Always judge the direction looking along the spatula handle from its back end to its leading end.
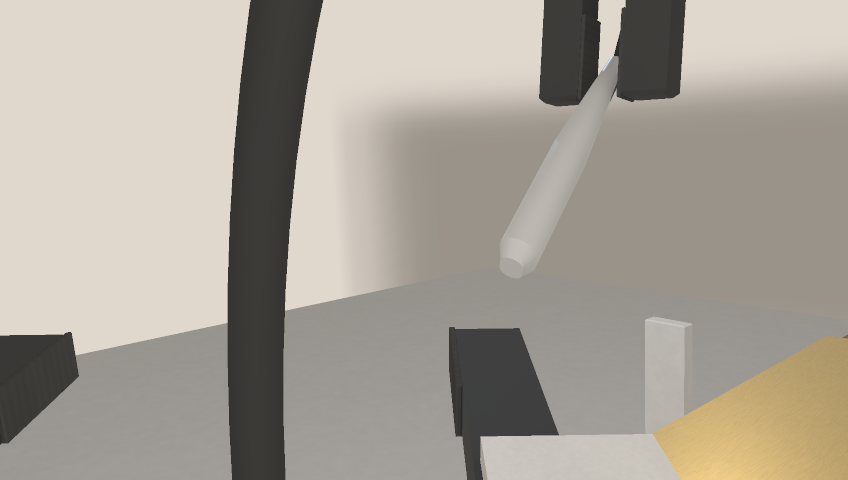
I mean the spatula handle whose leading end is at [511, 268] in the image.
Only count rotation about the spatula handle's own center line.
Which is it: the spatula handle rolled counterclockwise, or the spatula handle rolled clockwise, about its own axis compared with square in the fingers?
Counterclockwise
